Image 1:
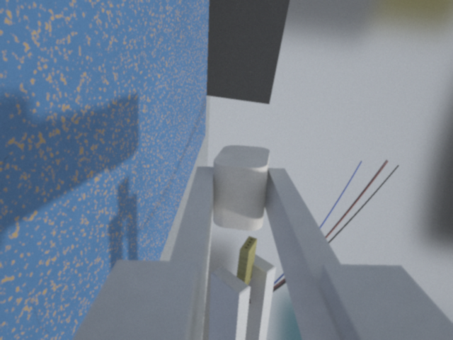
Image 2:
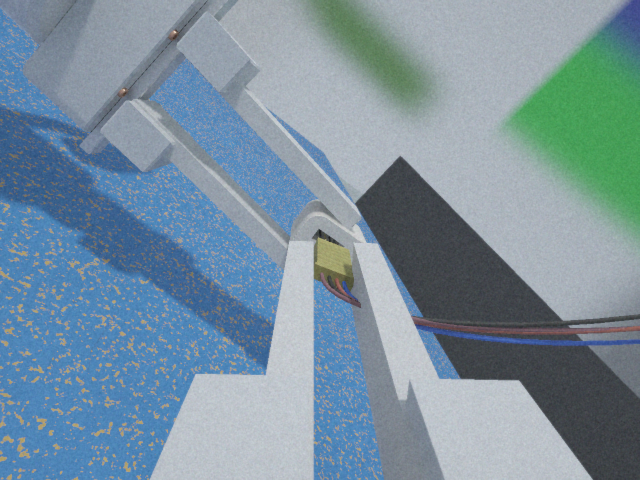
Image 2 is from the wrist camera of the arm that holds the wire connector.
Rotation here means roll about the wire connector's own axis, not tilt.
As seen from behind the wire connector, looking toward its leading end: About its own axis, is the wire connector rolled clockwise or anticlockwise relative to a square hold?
clockwise

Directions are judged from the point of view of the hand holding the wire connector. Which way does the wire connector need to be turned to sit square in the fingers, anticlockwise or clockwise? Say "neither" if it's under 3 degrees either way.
anticlockwise

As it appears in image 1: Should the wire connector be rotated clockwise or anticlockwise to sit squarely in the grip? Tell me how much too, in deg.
21 degrees clockwise
